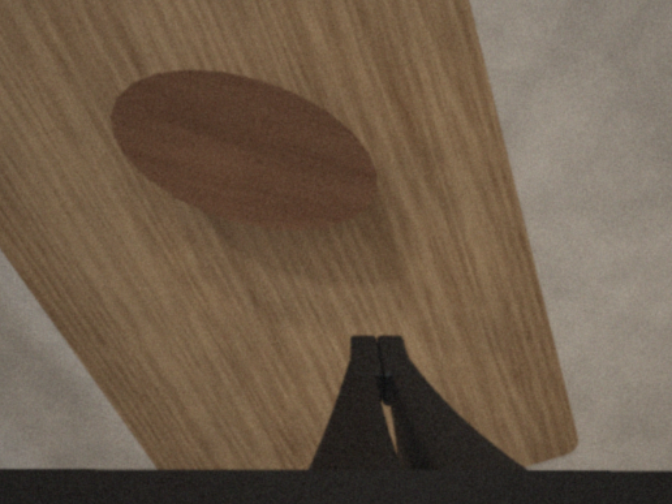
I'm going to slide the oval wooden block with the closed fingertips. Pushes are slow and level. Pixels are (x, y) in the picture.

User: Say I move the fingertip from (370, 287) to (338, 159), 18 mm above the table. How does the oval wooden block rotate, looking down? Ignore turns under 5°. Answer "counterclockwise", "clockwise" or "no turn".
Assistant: counterclockwise
